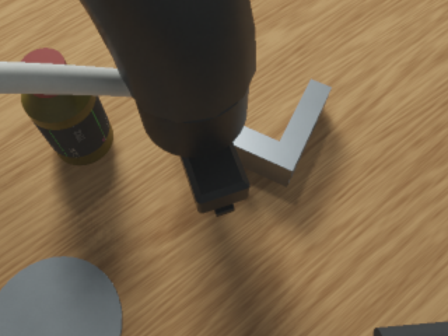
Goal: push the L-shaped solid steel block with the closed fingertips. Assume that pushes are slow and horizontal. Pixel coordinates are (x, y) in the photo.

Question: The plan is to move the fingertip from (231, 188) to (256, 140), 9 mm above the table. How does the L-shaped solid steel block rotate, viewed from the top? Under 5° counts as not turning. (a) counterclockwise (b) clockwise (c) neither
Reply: b
